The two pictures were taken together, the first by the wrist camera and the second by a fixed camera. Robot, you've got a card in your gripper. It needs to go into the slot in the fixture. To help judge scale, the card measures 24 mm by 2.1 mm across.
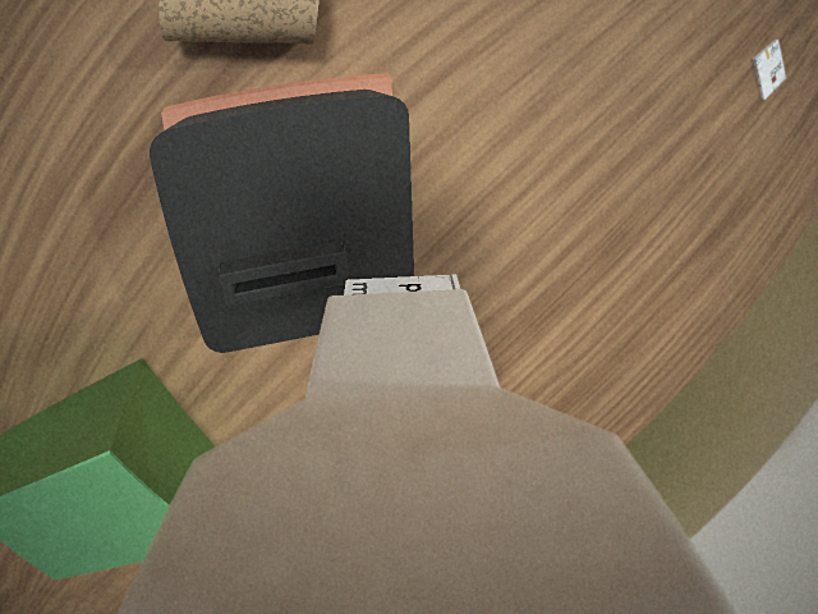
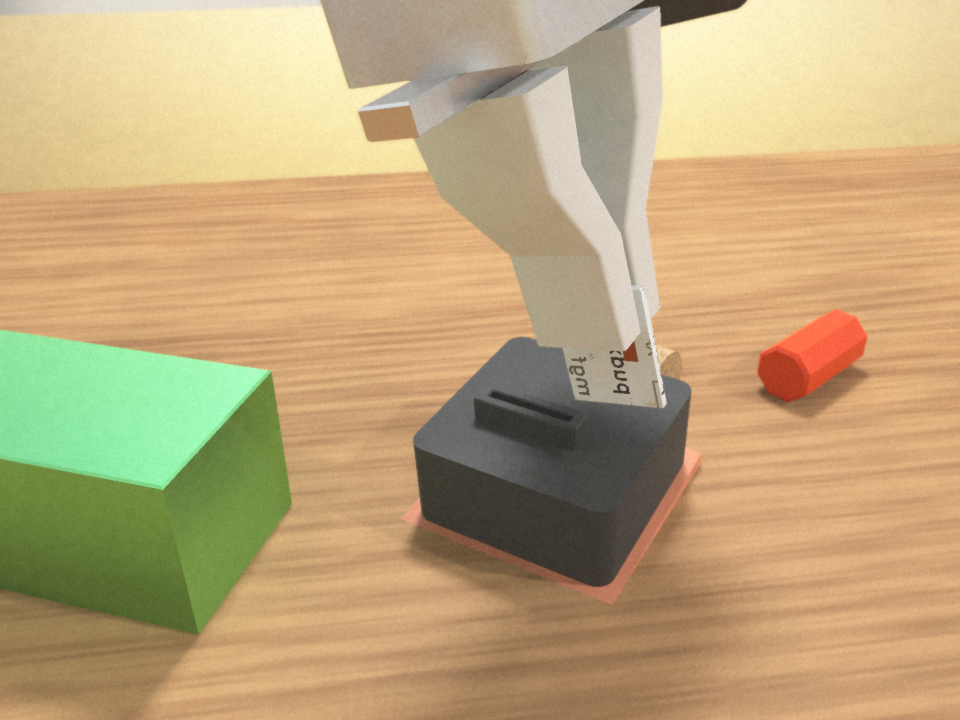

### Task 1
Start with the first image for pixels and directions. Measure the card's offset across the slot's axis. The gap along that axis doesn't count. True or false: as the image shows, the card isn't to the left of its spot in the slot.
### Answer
True
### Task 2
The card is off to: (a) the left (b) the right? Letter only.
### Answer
b
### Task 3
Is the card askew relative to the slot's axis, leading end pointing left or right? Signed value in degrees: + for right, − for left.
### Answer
+14
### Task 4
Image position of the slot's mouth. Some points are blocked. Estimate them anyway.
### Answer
(284, 280)
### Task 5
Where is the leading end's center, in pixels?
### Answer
(401, 280)
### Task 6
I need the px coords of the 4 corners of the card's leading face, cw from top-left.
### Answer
(346, 279), (456, 274), (456, 282), (347, 287)
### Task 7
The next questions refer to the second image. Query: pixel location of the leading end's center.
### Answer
(619, 402)
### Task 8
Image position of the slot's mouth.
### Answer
(530, 405)
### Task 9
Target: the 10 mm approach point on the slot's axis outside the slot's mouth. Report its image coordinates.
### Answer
(529, 374)
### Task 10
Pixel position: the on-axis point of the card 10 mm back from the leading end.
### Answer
(612, 367)
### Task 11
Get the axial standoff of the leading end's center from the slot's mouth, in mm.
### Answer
9.9
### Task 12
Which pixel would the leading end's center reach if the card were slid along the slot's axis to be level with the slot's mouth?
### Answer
(618, 433)
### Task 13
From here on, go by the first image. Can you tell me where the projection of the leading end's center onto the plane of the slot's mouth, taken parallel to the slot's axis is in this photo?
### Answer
(390, 261)
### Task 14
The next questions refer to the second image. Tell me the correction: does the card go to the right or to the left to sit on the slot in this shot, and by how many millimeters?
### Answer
To the left, 22.8 millimeters
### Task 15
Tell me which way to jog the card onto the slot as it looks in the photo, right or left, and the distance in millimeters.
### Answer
Left, 22.8 millimeters
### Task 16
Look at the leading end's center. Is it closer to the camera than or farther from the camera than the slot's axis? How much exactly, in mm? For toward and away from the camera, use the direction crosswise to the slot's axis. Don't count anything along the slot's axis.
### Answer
10.9 mm closer
